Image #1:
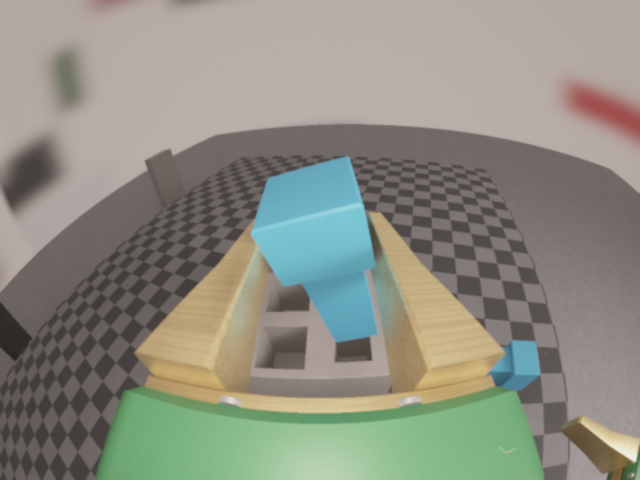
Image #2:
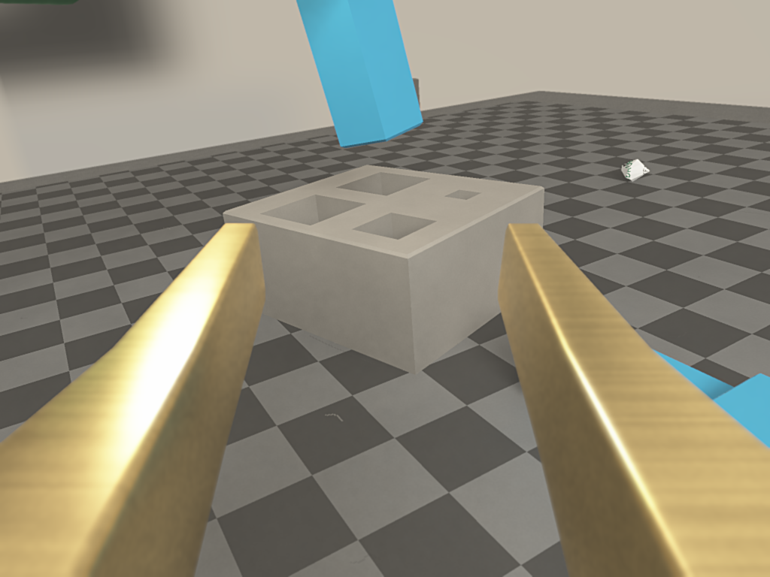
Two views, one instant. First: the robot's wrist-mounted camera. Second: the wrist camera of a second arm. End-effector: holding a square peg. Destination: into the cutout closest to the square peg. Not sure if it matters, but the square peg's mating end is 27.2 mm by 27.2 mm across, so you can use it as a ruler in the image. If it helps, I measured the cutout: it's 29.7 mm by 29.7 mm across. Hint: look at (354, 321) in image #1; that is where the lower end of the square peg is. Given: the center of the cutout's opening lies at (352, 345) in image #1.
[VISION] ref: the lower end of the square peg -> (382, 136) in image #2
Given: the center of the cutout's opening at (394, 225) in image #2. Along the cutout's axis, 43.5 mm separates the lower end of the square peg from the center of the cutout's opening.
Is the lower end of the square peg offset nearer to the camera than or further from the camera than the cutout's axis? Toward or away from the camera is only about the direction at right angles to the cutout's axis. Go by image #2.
nearer
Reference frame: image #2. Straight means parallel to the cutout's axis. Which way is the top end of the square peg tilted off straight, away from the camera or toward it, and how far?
Away from the camera, 2 degrees
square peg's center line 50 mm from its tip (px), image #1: (338, 275)
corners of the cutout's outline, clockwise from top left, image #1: (334, 331), (369, 329), (372, 360), (334, 362)
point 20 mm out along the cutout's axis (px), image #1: (352, 333)
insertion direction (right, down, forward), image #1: [0.10, 0.80, 0.59]
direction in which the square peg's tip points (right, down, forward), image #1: [0.28, 0.71, 0.65]
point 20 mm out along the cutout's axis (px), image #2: (391, 184)
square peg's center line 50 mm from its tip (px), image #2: (349, 18)
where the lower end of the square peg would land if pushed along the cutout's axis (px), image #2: (389, 228)
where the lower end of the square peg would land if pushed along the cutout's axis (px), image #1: (354, 351)
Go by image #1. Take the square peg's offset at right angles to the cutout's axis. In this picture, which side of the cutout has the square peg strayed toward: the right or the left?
It has strayed toward the right.
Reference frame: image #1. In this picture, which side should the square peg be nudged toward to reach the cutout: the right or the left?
It should be nudged toward the left.
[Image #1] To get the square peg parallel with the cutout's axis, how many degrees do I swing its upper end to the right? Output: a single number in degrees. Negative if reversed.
10
